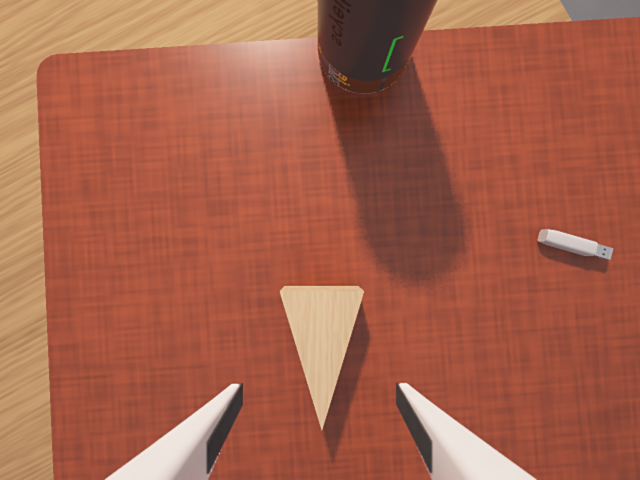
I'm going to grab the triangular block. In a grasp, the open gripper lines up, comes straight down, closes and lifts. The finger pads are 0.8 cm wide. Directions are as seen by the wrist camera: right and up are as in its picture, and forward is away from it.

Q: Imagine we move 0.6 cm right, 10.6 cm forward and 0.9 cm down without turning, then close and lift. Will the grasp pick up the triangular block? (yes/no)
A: yes

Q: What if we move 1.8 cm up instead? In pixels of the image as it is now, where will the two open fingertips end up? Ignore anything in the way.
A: (242, 344) and (395, 343)

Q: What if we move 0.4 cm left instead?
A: (230, 394) and (383, 393)
